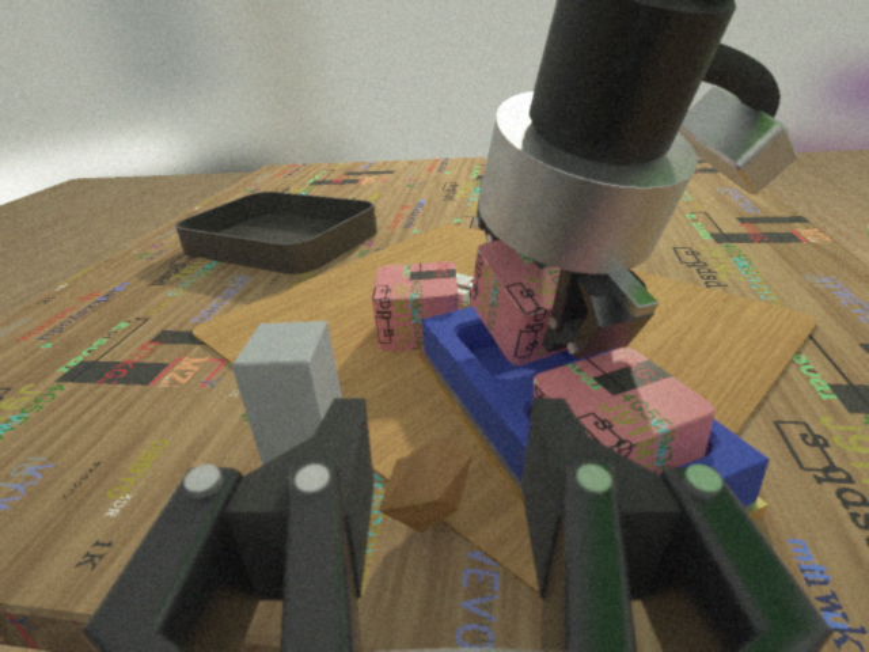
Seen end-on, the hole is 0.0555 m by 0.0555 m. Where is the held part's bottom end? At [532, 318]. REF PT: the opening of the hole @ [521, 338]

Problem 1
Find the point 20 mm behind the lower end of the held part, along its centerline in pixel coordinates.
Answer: [539, 290]

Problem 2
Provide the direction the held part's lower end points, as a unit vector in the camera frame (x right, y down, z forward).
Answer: [-0.04, 0.68, 0.73]

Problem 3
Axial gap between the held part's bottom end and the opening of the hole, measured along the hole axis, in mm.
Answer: 10.1 mm

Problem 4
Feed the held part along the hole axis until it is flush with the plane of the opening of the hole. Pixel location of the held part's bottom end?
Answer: [532, 335]

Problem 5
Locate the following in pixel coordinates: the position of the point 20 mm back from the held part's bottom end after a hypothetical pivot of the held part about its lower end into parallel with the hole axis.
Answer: [533, 283]

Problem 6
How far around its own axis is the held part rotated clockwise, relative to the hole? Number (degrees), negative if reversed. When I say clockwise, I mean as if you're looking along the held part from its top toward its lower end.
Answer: 0

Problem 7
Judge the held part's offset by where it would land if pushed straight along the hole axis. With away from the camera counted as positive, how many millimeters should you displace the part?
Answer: -3.0 mm

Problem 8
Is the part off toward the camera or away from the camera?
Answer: away from the camera

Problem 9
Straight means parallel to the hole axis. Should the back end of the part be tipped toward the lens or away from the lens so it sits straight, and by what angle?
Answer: Away from the lens, 16°

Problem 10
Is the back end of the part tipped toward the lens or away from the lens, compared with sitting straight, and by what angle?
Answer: Toward the lens, 16°
